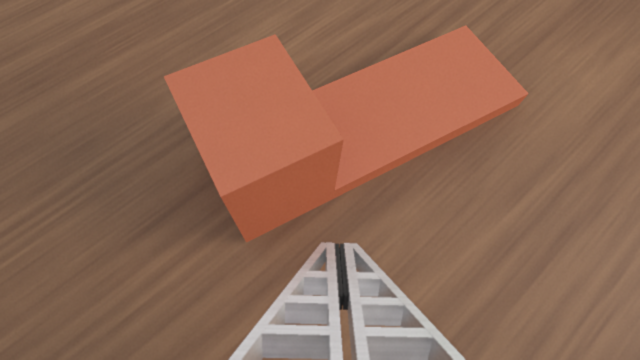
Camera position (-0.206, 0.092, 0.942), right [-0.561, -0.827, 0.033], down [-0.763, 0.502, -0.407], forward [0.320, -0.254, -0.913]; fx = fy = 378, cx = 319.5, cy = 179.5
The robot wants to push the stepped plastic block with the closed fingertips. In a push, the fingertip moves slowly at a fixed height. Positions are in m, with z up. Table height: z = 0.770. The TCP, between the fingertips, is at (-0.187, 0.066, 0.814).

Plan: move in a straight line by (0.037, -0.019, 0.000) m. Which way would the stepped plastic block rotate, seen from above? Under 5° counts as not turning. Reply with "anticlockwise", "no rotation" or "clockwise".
no rotation
